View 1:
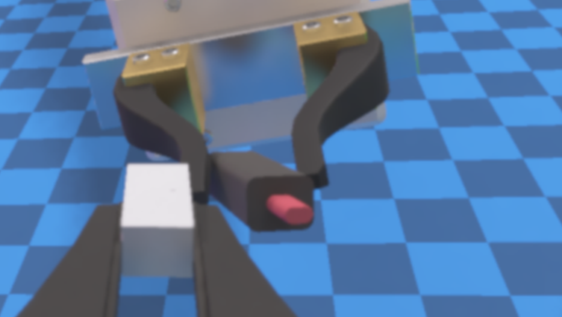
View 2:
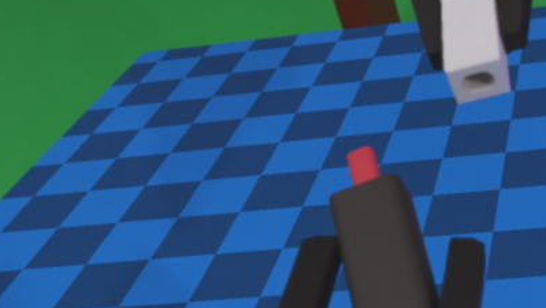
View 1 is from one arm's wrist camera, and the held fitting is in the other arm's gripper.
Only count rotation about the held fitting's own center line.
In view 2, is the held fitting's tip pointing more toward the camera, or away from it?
away
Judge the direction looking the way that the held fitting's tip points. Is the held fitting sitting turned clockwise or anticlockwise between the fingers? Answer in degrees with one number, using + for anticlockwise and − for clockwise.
10
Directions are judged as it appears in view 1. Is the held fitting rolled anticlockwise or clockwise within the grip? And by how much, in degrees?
clockwise, 10°
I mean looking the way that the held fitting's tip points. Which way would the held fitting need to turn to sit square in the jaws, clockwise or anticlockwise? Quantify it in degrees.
clockwise, 10°
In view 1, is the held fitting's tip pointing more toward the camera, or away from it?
toward
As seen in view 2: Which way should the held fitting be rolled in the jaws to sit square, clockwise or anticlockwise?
clockwise
